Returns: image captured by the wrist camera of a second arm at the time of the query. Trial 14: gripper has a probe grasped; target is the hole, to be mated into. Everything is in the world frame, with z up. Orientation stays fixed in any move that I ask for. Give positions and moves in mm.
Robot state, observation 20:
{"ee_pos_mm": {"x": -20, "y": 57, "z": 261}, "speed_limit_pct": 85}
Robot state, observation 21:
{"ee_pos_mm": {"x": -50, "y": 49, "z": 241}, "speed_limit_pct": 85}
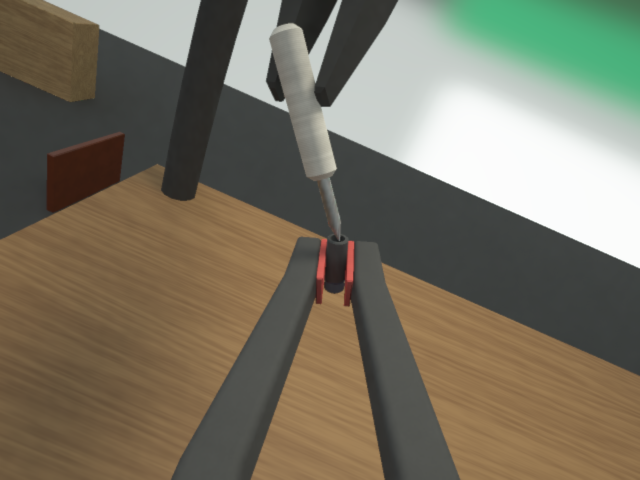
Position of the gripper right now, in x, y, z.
{"x": -50, "y": 49, "z": 241}
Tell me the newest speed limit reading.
85%
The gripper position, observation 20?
{"x": -20, "y": 57, "z": 261}
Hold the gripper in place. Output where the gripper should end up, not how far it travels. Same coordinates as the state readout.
{"x": -50, "y": 49, "z": 241}
